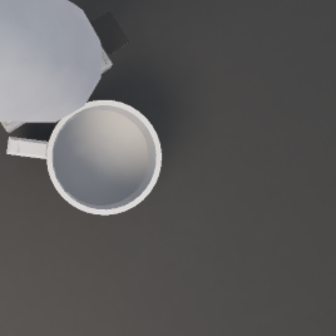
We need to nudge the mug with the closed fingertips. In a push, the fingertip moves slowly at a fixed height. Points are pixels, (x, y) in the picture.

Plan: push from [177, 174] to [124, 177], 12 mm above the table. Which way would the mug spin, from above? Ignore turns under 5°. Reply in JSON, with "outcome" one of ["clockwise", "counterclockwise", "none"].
{"outcome": "clockwise"}
